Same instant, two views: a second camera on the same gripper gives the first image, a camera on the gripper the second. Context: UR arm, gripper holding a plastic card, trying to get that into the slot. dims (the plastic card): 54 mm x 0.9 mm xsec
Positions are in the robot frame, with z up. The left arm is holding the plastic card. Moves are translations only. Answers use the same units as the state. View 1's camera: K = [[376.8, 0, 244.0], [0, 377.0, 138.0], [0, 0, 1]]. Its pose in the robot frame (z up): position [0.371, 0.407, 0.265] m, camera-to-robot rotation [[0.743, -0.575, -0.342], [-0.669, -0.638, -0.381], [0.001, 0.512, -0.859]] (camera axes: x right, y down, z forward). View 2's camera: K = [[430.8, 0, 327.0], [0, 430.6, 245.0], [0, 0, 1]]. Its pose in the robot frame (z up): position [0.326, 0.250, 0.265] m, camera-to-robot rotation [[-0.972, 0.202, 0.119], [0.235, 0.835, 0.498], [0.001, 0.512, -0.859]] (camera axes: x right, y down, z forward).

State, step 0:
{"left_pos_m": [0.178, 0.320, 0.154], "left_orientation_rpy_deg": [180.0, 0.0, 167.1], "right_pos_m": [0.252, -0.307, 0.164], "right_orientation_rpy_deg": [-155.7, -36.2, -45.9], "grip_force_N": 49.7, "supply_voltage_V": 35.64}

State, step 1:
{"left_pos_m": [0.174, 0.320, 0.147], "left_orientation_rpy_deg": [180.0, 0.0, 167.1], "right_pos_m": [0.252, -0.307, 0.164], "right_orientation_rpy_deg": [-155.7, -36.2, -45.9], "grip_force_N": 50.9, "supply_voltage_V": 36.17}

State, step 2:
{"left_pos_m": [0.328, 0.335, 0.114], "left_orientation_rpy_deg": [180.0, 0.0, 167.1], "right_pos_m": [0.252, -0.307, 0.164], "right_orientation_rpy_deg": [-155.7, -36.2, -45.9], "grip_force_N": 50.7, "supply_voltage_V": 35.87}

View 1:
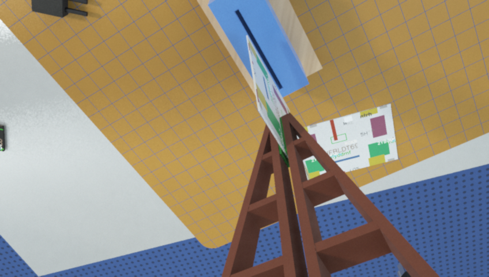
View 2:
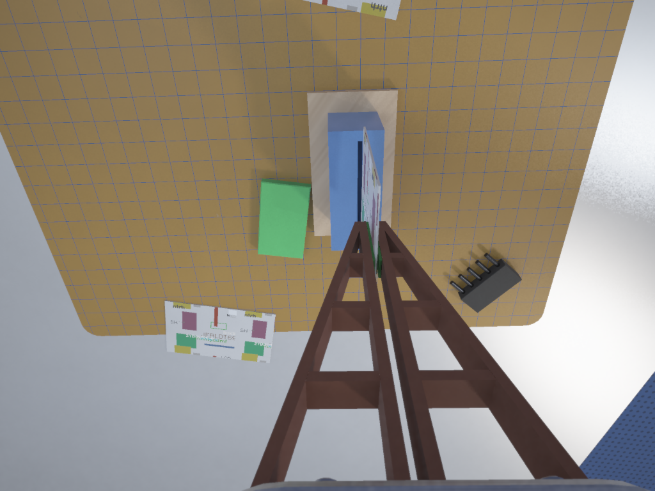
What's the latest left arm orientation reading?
[180.0, 0.0, 167.1]

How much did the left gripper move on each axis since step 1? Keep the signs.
[0.154, 0.015, -0.033]

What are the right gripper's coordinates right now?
[0.252, -0.307, 0.164]

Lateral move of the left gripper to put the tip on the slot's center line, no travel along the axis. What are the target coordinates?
[0.331, 0.346, 0.114]
